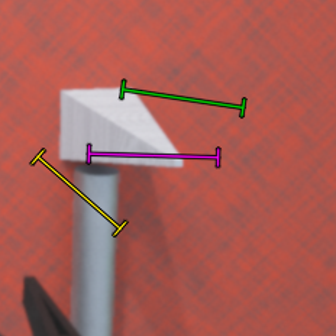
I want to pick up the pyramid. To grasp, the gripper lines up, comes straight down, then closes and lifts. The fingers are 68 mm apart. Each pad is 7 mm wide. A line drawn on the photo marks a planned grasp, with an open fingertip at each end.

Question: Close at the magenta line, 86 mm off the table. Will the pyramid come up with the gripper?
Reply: Yes
